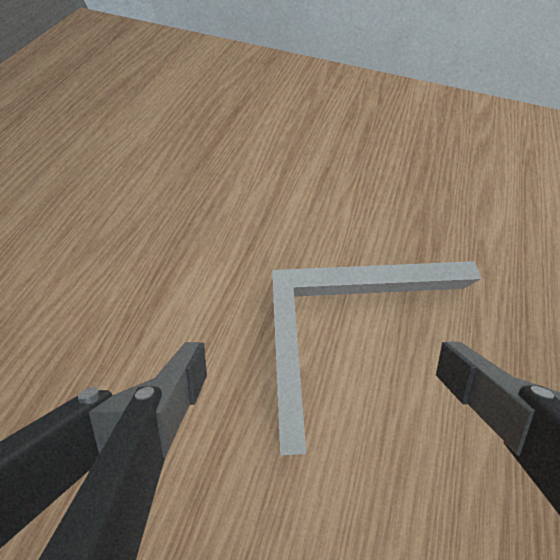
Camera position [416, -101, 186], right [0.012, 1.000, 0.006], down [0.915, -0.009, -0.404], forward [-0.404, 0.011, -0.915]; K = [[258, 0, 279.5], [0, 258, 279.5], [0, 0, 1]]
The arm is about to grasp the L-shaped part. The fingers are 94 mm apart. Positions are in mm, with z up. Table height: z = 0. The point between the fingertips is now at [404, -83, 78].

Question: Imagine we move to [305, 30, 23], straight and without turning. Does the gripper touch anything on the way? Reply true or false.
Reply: false

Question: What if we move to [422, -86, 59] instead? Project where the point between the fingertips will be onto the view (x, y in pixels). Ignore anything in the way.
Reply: [313, 406]

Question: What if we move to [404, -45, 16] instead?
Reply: [367, 370]
